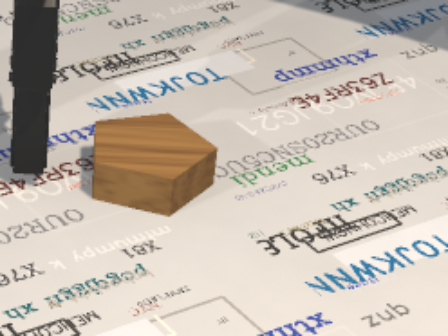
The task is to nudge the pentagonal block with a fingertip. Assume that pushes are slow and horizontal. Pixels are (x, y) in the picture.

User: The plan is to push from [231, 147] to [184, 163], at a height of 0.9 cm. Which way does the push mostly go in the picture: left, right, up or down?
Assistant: left

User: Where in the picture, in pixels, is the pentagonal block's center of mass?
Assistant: [148, 162]

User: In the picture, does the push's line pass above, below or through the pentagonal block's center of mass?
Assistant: Below it

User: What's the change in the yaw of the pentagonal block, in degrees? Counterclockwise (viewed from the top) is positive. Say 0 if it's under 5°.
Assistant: -22
